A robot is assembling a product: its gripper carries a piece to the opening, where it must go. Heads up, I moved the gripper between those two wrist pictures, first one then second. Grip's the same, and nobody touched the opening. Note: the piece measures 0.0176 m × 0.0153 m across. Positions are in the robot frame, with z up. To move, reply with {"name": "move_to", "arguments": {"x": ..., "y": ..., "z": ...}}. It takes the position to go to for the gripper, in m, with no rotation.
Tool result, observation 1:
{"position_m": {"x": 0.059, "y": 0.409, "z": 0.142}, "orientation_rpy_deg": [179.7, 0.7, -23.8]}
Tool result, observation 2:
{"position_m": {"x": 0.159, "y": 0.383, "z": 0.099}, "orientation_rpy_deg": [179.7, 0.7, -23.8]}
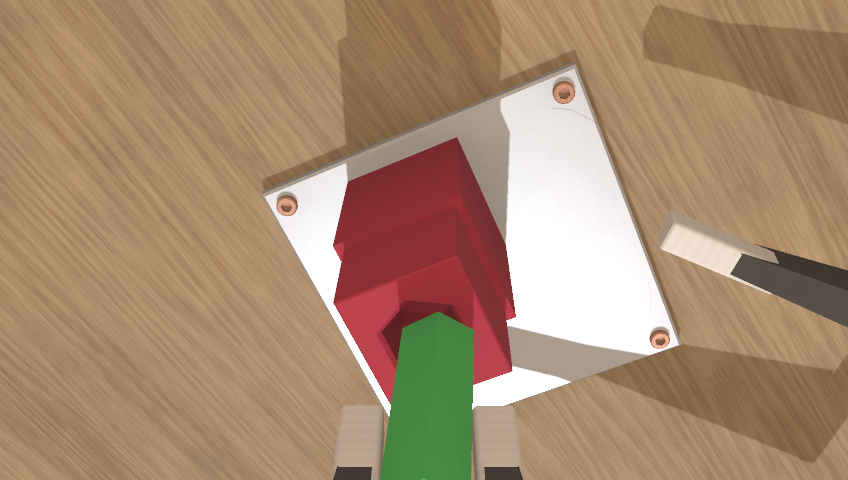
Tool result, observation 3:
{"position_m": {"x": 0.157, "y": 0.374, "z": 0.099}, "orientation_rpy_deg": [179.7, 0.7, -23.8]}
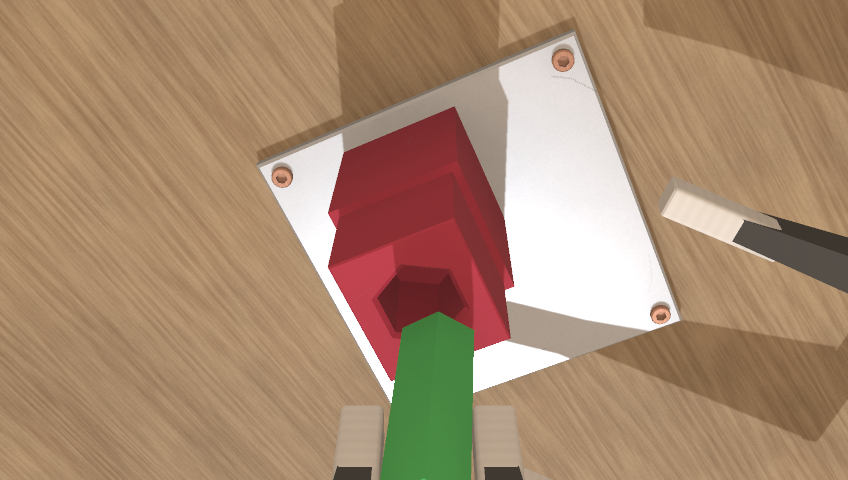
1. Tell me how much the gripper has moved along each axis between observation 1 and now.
{"x": 0.098, "y": -0.035, "z": -0.043}
